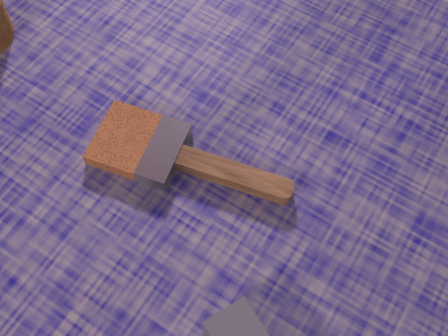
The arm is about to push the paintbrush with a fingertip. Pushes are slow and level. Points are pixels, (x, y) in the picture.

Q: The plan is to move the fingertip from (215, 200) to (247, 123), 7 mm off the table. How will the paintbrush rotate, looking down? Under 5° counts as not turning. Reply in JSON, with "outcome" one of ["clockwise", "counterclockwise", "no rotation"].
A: {"outcome": "counterclockwise"}
